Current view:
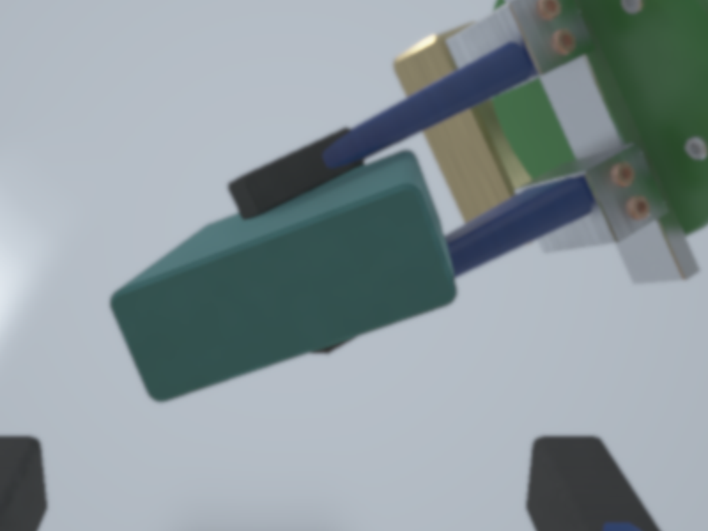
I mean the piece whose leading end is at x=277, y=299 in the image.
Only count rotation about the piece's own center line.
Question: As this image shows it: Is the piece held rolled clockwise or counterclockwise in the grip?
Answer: clockwise
